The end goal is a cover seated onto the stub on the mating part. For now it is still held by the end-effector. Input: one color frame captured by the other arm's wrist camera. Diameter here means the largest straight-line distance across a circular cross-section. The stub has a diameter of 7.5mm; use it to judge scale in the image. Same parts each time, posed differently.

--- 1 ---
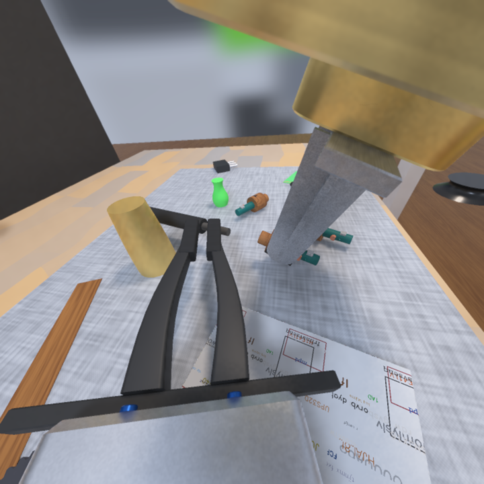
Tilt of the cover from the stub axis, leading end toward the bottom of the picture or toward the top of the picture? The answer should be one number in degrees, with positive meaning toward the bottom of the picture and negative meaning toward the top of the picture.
-9.7
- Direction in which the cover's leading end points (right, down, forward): [-0.90, -0.39, 0.17]

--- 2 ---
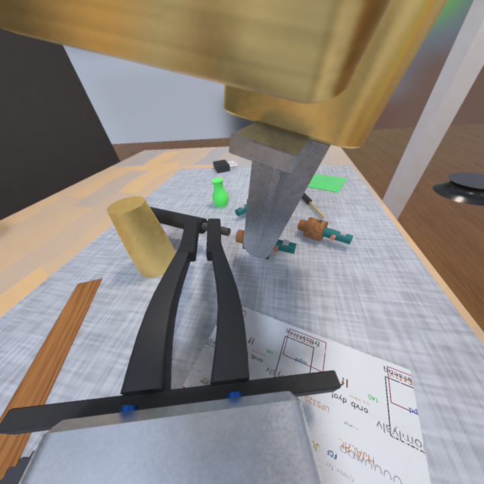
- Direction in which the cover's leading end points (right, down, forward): [-0.94, -0.22, 0.27]

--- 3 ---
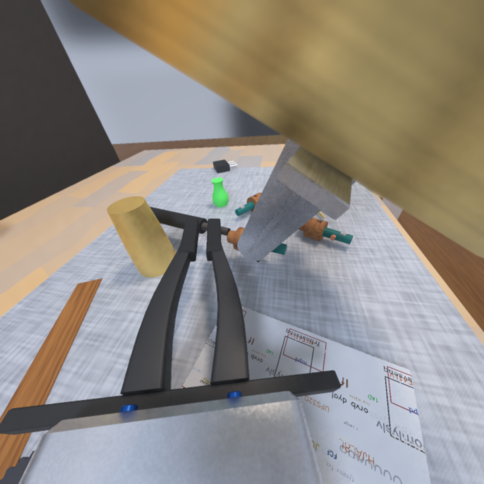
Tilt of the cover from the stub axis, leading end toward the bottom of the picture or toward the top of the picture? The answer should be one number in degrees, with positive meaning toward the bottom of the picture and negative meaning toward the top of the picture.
0.2
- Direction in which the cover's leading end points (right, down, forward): [-0.90, -0.22, 0.37]

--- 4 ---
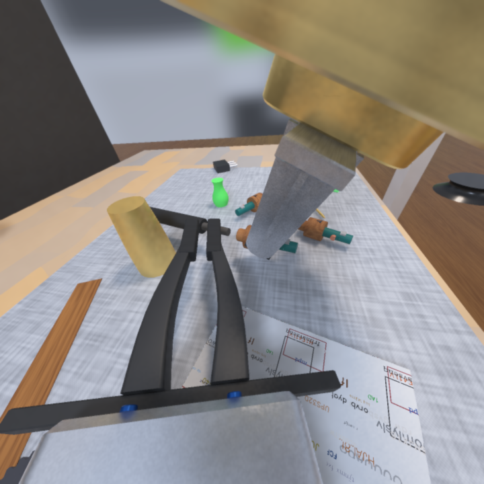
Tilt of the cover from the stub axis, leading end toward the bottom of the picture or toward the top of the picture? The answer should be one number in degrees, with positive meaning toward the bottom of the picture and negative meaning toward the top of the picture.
0.0
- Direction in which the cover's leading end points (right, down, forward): [-0.90, -0.22, 0.38]

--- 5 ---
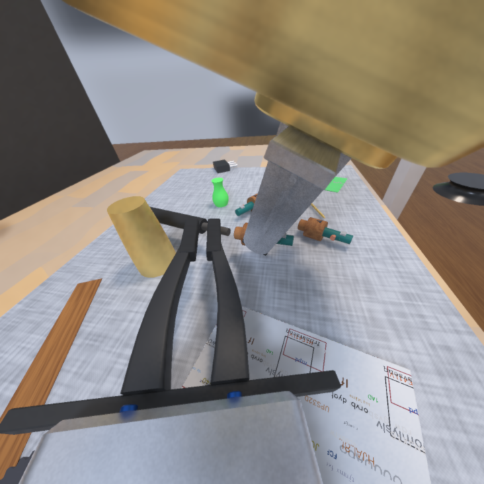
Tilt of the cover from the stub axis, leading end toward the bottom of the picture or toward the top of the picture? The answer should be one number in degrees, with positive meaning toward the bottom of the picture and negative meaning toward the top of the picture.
4.7
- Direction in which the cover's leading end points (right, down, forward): [-0.93, -0.15, 0.33]
